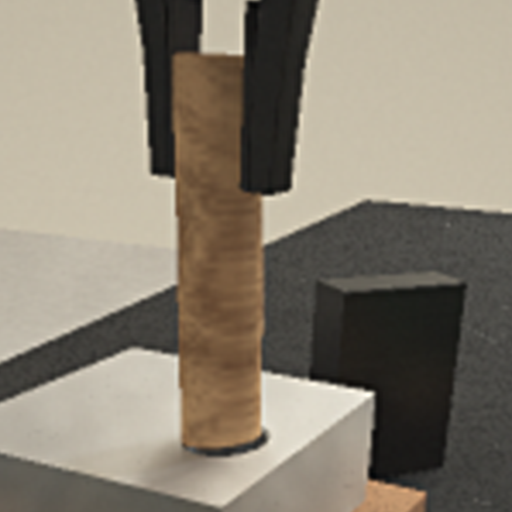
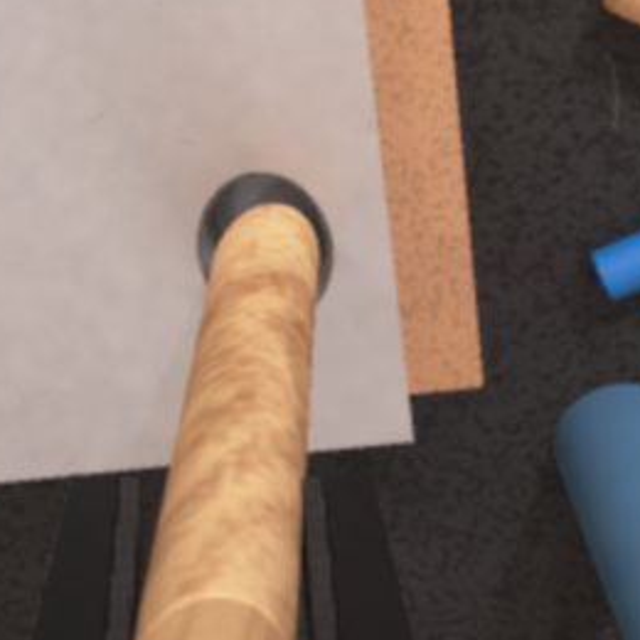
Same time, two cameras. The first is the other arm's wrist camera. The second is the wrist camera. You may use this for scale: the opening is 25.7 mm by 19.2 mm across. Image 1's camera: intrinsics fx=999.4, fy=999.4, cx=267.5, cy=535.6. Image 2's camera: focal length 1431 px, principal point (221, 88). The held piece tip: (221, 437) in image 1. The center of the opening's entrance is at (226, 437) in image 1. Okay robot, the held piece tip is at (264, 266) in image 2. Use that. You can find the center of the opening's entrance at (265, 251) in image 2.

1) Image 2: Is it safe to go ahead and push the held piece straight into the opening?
No. Tilt the held piece's back end 3° to the right and 2° away from the viewer, pivoting on its leading end. Twist it 25° anticlockwise, as seen from its back end. Shift the held piece 2.3 mm toward the viewer. Then push it straight in.

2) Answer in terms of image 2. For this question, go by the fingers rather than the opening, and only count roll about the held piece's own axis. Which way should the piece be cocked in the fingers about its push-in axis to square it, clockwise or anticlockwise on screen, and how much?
anticlockwise, 17°

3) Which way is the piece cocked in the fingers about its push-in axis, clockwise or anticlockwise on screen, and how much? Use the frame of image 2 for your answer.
clockwise, 17°

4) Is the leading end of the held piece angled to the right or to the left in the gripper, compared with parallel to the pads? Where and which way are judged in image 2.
Right
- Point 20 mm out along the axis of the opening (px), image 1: (228, 362)
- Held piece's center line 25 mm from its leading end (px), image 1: (220, 340)
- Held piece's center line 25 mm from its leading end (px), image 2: (253, 350)
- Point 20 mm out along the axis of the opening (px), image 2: (264, 320)
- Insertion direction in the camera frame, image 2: [0.03, -0.39, 0.92]
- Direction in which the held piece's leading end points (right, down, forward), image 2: [0.09, -0.35, 0.93]
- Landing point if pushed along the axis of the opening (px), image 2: (264, 264)
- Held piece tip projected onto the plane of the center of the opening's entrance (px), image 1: (221, 440)

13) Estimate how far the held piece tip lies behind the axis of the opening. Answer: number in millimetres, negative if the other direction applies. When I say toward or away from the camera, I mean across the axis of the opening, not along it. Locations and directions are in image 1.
-1.8

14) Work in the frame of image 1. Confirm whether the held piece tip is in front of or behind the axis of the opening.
In front
